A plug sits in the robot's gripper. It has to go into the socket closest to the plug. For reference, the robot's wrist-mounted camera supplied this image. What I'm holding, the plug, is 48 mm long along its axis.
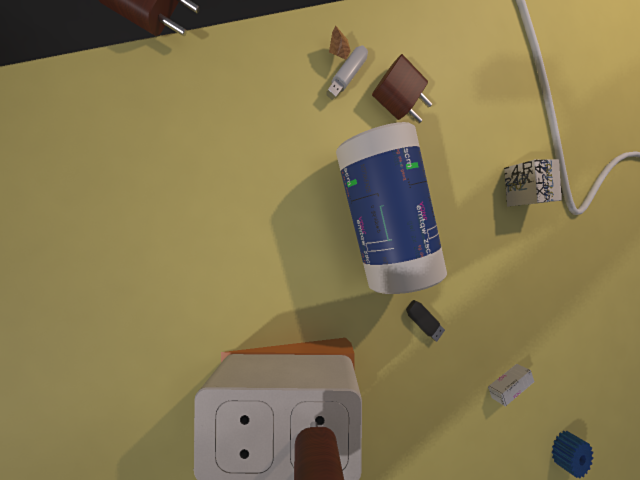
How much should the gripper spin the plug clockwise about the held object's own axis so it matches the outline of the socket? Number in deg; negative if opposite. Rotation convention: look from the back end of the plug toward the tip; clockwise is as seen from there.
+1
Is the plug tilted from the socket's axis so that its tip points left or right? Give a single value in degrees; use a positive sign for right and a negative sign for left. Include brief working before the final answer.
Tip at (313, 442)
20 mm back along its center line: (316, 475)
If it were straight, that would be at (312, 476)
The difference has a component of 3.5 px right
At about 2.14 px/mm, that's 3.5 / 2.14 = 1.6 mm
Its back end leans asin(1.6 / 20) = 5° that way, so its tip points left
Final answer: -5
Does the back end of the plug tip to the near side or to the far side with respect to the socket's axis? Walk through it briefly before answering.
Tip at (313, 442)
20 mm back along its center line: (316, 475)
If it were straight, that would be at (312, 476)
The difference has a component of 1.8 px to the near side
At about 2.14 px/mm, that's 1.8 / 2.14 = 0.8 mm
Its back end leans asin(0.8 / 20) = 2° that way, so its tip points to the far side
Final answer: Near side
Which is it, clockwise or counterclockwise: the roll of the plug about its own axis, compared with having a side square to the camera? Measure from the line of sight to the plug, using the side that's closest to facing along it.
Clockwise
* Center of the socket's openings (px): (319, 437)
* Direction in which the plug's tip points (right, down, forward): [-0.08, 0.04, 1.00]
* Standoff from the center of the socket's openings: 3.3 mm
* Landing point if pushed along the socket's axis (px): (313, 438)
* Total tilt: 5 degrees
